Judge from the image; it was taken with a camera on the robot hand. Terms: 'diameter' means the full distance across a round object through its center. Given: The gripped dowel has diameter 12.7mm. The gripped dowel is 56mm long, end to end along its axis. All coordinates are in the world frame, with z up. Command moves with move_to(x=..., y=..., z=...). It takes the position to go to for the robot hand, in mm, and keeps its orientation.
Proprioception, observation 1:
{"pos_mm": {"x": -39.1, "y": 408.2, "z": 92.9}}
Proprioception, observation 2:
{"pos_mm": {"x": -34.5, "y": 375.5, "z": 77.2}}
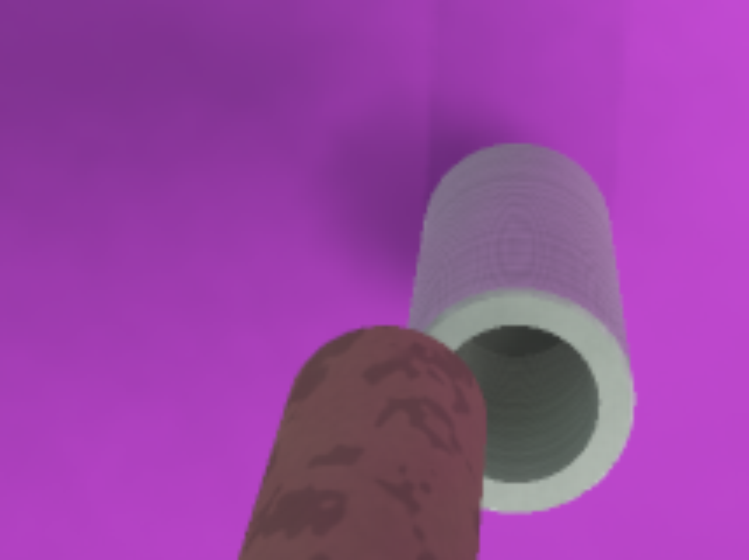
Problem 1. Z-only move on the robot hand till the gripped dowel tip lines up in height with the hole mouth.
move_to(x=-34.5, y=375.5, z=59.8)
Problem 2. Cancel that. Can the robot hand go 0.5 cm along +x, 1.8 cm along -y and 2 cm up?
move_to(x=-29.5, y=357.5, z=97.2)
